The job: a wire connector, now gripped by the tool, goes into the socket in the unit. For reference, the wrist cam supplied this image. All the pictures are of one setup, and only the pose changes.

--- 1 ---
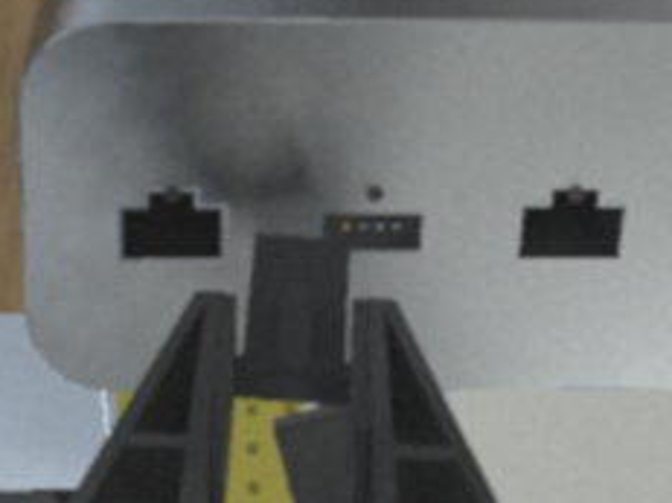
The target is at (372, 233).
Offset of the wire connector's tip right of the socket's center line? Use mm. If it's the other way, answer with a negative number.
-8.4
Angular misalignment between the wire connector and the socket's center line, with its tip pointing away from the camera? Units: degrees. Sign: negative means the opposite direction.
-15
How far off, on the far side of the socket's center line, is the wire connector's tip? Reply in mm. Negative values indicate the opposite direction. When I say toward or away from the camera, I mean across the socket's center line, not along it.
-2.0
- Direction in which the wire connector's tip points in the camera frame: [0.08, -0.62, 0.78]

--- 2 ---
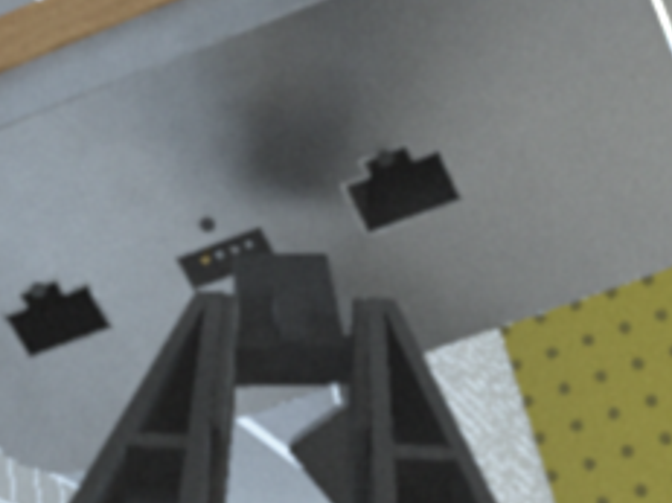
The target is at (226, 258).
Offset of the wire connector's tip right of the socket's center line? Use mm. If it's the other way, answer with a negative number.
6.5
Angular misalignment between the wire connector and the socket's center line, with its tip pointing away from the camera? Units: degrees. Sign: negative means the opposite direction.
2
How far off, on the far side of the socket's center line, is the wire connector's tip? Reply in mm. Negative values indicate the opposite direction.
-5.2
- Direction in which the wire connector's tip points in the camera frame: [-0.06, -0.35, 0.94]

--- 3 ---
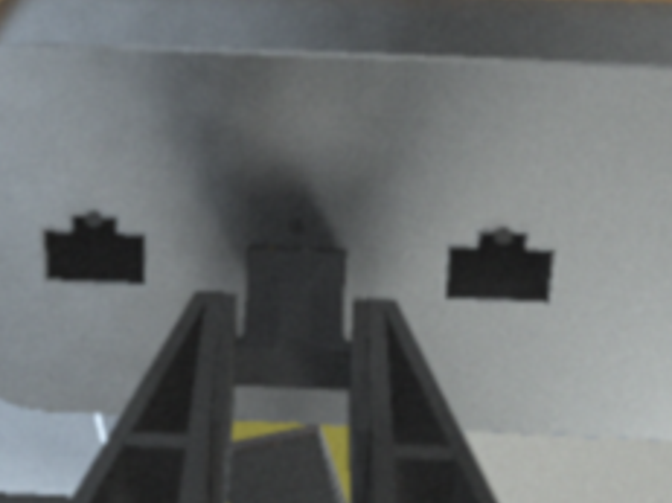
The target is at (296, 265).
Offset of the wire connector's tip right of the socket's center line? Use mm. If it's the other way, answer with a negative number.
0.0
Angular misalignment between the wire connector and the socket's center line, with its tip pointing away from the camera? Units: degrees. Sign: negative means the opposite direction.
0
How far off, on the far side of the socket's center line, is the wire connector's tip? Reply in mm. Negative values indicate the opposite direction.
0.0
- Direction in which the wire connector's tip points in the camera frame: [0.05, -0.38, 0.93]

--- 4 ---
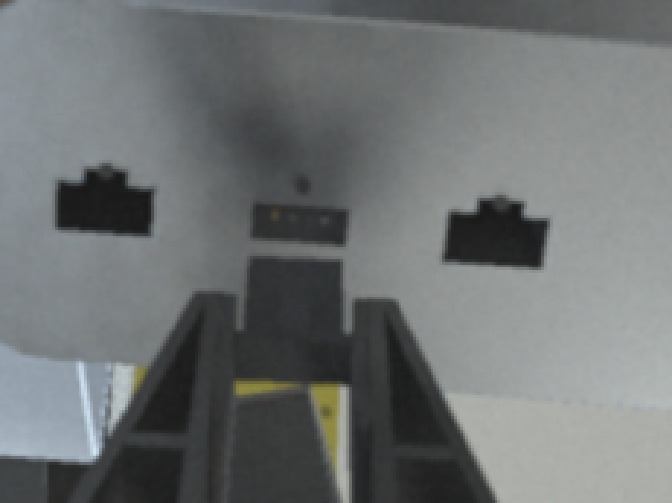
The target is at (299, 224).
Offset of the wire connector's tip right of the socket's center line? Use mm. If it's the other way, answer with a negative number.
-0.3
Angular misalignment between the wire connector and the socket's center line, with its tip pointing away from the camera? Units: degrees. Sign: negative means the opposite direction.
5
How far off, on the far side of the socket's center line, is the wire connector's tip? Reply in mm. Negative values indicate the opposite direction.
2.5
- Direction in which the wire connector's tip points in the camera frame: [0.04, -0.30, 0.95]

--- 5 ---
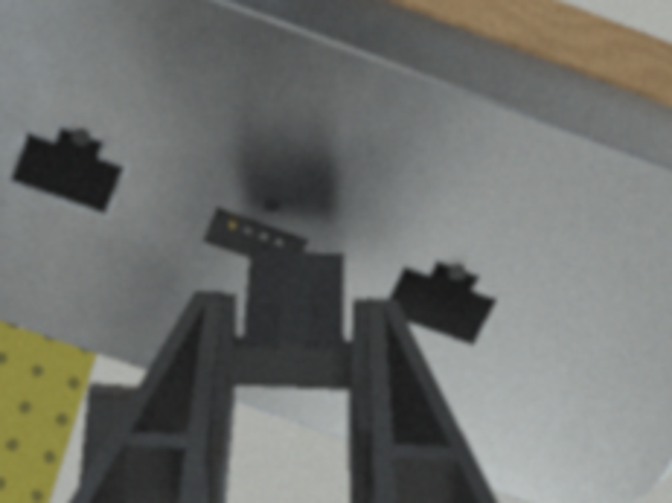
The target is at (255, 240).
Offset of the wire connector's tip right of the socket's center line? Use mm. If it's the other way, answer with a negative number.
5.0
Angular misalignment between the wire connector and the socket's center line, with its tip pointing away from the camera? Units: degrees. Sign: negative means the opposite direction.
0
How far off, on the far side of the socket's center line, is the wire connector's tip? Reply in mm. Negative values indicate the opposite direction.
1.2
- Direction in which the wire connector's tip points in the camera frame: [0.05, -0.38, 0.93]

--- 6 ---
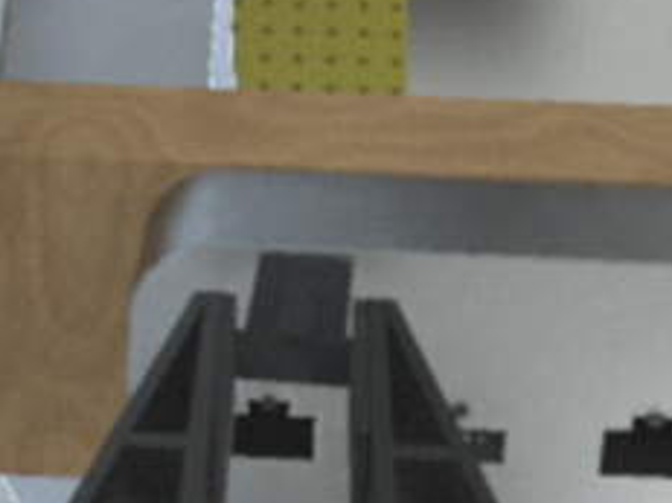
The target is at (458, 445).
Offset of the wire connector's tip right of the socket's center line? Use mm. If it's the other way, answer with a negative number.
-17.2
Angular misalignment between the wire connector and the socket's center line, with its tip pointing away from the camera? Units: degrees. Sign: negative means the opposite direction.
5
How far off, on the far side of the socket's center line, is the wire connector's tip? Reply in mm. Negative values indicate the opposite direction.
-27.2
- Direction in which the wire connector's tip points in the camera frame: [0.11, -0.31, 0.95]

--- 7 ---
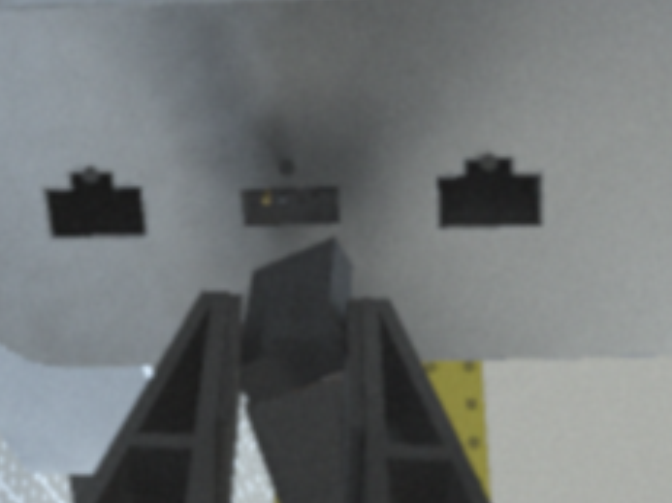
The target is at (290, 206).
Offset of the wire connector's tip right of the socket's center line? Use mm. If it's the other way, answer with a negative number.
2.1
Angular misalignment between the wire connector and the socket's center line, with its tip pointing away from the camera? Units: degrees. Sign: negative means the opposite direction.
0
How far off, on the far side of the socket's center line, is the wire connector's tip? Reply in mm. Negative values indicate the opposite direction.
4.0
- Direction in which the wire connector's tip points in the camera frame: [0.09, -0.38, 0.92]

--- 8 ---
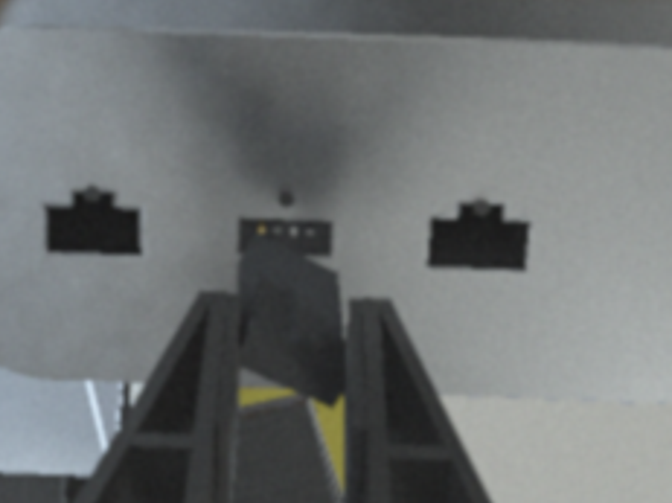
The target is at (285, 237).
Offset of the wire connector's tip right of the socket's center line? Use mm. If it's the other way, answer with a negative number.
0.4
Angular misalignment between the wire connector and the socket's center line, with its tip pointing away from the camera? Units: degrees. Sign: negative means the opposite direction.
0
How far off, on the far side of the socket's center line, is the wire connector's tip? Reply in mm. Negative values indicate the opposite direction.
-1.8
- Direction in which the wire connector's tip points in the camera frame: [-0.01, -0.38, 0.92]
